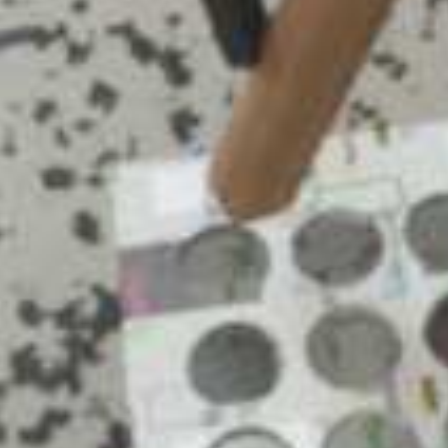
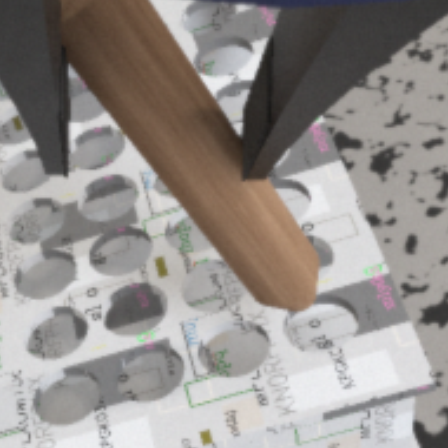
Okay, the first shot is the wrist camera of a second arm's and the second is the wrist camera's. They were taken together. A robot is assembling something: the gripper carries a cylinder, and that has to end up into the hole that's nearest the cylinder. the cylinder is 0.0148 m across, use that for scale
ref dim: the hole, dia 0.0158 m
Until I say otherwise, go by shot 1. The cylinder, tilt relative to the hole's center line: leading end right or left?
left
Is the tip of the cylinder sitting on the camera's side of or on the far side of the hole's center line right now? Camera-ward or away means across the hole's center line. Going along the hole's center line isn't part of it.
far side
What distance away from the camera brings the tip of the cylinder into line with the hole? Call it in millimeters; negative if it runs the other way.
-2.1
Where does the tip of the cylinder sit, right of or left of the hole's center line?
right
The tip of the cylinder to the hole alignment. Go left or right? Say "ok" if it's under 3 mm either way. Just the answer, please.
left
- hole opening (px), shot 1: x=223, y=263
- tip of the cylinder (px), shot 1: x=238, y=209
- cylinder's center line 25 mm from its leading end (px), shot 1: x=280, y=121
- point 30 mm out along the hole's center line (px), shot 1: x=203, y=160
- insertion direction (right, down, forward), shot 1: [0.04, 0.57, 0.82]
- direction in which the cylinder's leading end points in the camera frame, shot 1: [-0.31, 0.55, 0.78]
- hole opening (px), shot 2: x=320, y=323
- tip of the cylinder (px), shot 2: x=302, y=299
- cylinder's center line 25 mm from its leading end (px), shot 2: x=248, y=224
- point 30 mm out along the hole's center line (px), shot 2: x=313, y=221
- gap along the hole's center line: 12.0 mm
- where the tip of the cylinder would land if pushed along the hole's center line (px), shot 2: x=305, y=336
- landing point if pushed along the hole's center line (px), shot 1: x=245, y=248
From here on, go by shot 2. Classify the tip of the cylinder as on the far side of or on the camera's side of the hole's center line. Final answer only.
camera's side
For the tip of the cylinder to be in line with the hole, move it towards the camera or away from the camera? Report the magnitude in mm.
away, 3.1 mm
